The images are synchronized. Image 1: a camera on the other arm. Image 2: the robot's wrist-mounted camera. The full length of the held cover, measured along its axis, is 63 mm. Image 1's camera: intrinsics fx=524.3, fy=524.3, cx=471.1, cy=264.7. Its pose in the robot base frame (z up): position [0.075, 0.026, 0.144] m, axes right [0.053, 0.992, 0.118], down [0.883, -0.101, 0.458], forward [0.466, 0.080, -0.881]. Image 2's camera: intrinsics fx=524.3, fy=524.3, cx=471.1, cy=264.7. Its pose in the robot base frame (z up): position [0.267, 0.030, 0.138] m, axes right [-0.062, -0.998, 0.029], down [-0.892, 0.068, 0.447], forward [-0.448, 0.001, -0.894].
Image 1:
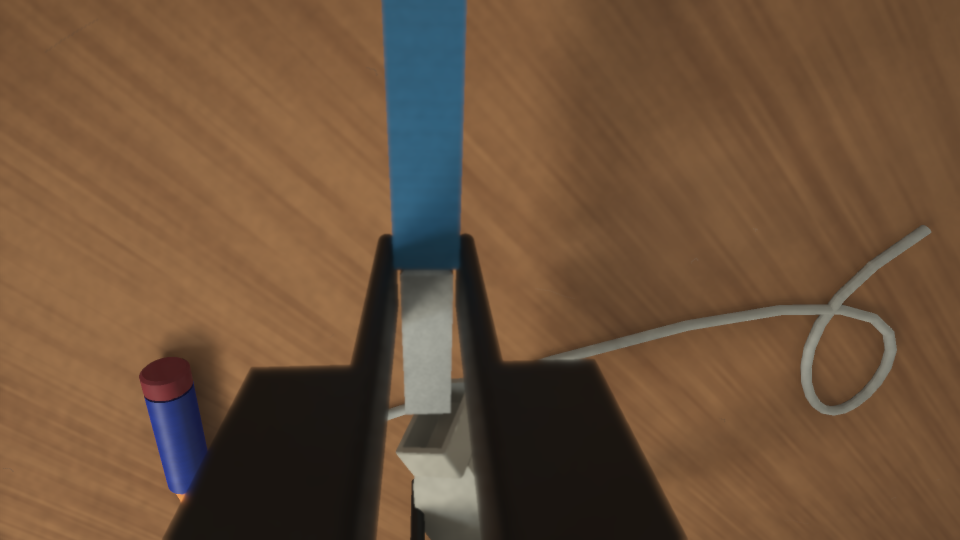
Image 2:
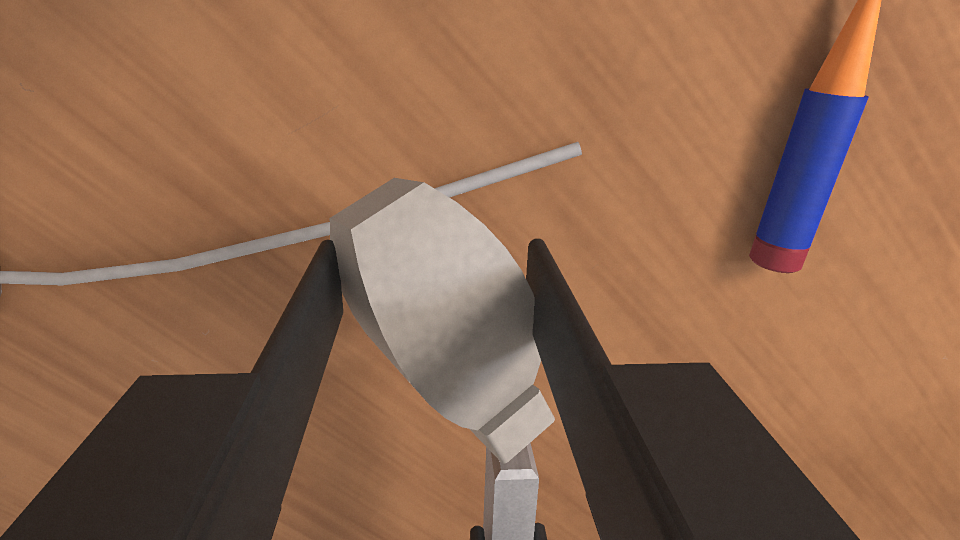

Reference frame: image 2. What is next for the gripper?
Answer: Tilt the held cover's rear end 26° right and 6° away from the camera, pivoting on its leading end. Roll it 25° clockwise, as seen from its rear end. Shift the held cover 2.4 mm right. Then guide it straight on.
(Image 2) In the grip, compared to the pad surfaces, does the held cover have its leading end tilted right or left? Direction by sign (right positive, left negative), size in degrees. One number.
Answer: 27
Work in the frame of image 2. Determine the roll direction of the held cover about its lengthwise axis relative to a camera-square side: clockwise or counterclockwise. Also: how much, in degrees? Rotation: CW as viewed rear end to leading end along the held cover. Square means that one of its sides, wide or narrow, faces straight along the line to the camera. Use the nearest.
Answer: 12° counterclockwise
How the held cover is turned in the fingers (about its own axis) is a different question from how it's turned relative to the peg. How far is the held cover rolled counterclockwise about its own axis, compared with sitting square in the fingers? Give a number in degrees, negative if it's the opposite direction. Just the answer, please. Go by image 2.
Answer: 26
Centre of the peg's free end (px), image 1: (427, 389)
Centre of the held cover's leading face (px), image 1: (437, 413)
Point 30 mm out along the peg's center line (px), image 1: (428, 468)
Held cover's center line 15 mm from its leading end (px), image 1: (461, 448)
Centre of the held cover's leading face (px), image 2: (503, 418)
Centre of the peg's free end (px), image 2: (511, 445)
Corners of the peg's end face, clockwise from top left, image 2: (493, 424), (521, 423), (531, 468), (501, 470)
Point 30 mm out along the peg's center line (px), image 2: (518, 344)
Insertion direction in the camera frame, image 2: [-0.02, 0.92, 0.40]
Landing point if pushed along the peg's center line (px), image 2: (502, 445)
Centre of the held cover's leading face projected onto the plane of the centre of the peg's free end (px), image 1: (437, 389)
